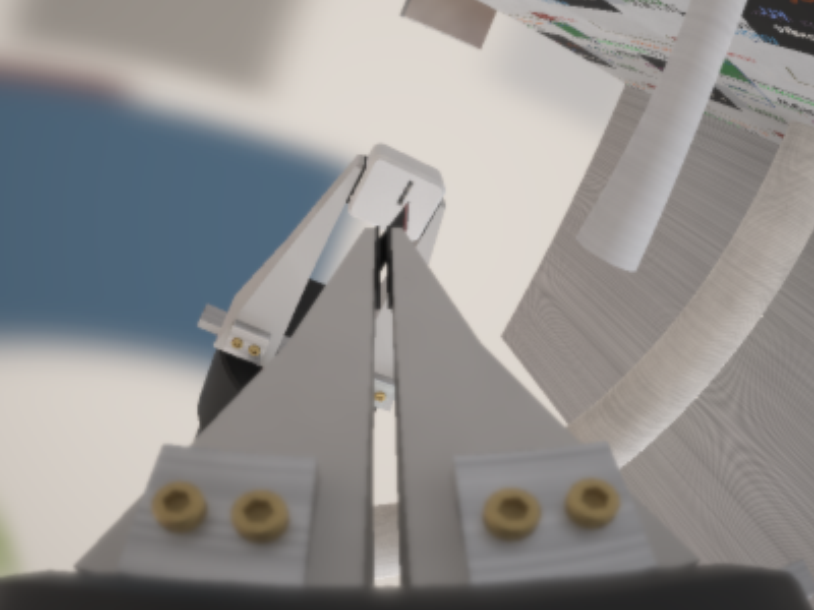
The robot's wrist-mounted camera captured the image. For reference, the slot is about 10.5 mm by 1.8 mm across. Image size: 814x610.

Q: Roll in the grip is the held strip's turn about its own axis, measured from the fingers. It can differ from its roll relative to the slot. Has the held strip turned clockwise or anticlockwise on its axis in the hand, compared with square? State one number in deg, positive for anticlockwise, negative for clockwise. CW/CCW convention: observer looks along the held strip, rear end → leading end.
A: -2.6

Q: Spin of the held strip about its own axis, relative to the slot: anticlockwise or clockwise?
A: anticlockwise

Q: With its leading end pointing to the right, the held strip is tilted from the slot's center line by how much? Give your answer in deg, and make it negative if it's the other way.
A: 9.0

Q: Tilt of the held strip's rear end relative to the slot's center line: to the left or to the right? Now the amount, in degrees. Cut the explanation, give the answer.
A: left, 9.0°

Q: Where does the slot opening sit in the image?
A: (405, 193)

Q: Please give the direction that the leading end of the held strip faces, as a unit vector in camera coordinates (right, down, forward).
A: [0.15, -0.21, 0.96]

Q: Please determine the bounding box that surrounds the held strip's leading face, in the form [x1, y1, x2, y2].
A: [406, 201, 409, 228]

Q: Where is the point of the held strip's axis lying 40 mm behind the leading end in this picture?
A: (387, 244)

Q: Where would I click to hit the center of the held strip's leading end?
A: (407, 214)

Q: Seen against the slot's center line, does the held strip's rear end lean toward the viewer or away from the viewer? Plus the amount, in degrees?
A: toward, 14.3°

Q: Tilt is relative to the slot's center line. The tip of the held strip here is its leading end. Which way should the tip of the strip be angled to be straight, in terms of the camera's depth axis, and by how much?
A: Toward the camera, 14.3°

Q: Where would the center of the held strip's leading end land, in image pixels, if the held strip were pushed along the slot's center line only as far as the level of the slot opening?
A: (405, 193)

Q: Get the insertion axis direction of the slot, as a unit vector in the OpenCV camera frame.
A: [-0.03, -0.43, 0.90]

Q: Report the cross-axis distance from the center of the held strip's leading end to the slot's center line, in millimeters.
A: 0 mm
